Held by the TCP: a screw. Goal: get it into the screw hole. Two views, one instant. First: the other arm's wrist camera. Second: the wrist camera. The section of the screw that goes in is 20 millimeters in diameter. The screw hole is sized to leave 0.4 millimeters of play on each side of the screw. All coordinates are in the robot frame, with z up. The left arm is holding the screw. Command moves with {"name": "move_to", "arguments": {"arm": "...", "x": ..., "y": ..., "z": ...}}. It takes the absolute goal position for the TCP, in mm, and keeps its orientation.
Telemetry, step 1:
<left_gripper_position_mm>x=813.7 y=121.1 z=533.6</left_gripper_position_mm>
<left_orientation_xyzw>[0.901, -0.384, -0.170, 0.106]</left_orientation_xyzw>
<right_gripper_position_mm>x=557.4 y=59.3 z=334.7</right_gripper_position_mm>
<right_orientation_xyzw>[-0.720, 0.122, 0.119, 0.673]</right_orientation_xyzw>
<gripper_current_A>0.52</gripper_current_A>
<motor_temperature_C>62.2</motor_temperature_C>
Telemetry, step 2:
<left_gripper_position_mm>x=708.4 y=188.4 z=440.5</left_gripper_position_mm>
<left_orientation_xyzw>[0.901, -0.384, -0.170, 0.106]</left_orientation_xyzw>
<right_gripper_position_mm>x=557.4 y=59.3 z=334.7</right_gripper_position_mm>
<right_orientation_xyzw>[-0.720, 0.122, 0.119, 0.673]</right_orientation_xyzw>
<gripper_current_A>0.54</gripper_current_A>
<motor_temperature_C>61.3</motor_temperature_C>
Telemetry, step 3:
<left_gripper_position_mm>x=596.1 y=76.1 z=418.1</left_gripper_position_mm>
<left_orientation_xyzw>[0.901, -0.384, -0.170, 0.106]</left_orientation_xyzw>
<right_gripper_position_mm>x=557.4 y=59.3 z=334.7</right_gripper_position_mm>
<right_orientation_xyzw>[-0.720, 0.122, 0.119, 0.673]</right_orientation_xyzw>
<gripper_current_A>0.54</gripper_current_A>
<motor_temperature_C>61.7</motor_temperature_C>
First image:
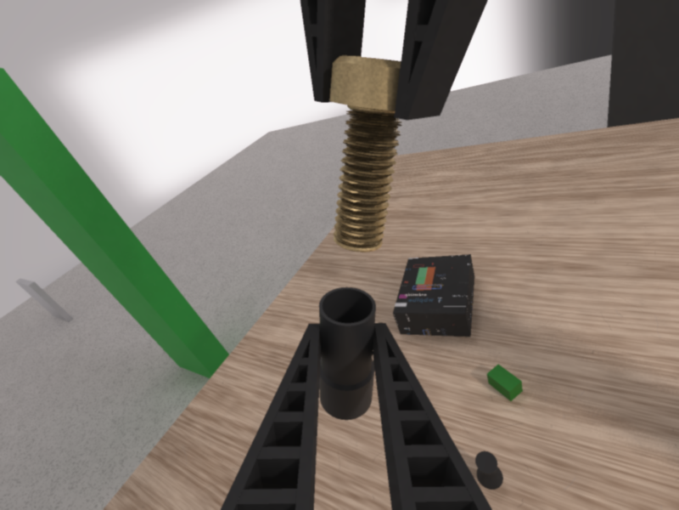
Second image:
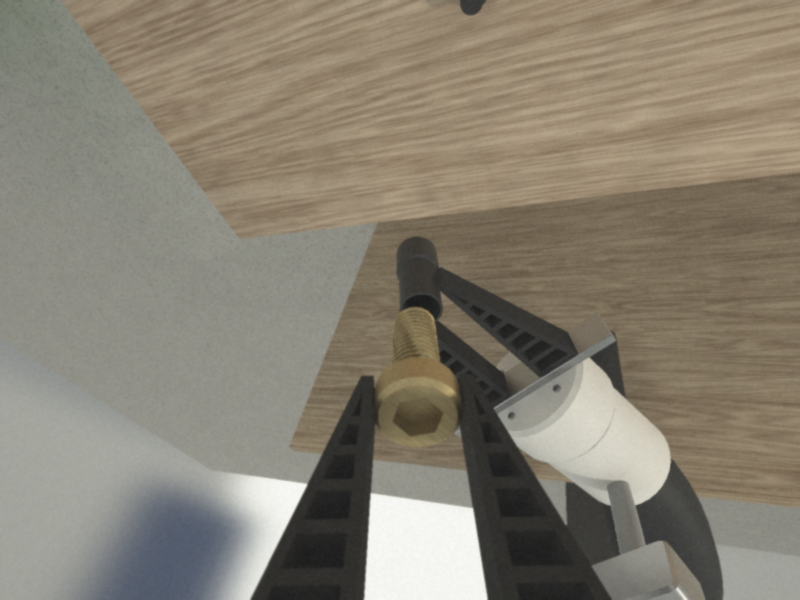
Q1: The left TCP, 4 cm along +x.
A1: {"name": "move_to", "arguments": {"arm": "left", "x": 636.1, "y": 76.1, "z": 418.1}}

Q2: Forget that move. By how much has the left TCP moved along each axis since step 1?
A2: x=-217.6 y=-45.0 z=-115.5
